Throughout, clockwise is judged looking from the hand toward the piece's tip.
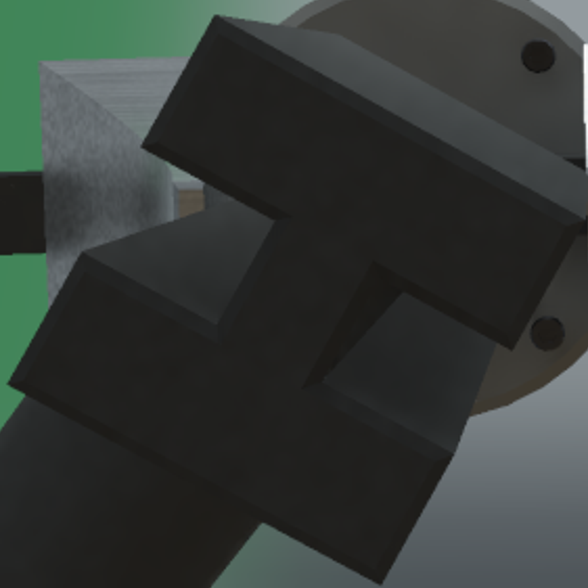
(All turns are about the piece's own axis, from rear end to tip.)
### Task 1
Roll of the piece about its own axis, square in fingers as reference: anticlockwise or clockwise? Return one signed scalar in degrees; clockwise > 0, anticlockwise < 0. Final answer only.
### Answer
-31
